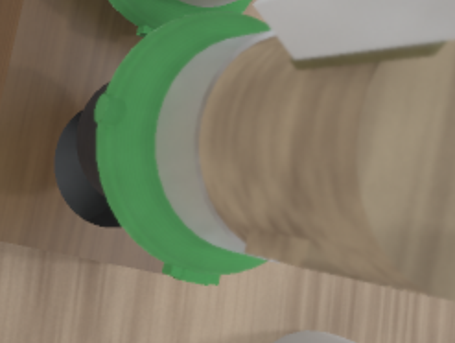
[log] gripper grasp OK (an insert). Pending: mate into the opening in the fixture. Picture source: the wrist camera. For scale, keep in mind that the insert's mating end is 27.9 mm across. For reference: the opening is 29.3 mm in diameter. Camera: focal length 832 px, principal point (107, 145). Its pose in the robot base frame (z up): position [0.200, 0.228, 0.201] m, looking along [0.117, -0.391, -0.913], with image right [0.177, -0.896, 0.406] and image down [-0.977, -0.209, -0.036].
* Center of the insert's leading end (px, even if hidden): (135, 140)
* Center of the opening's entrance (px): (113, 164)
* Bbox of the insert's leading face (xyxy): [77, 78, 190, 202]
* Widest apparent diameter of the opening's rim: 127 px
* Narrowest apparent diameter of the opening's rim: 114 px
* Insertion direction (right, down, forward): [-0.41, 0.04, 0.91]
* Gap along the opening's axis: 15.9 mm
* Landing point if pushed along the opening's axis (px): (105, 143)

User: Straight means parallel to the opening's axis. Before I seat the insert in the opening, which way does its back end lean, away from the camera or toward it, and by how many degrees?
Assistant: Toward the camera, by 2 degrees.

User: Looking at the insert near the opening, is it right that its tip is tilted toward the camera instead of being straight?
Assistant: No

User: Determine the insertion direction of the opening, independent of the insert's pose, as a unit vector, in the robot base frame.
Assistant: [0.00, 0.00, -1.00]

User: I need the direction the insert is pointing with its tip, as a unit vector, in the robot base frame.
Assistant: [0.06, -0.02, -1.00]

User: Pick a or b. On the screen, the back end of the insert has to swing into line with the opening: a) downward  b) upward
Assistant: b

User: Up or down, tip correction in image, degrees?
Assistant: Down 3°

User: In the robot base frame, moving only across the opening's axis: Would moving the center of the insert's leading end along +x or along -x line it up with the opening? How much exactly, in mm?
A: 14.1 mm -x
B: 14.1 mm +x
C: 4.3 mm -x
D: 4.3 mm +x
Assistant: C

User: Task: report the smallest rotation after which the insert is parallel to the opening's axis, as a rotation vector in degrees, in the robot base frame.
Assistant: [1, 3, 0]

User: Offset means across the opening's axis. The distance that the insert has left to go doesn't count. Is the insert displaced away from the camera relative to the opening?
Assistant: No

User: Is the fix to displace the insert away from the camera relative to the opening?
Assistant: Yes
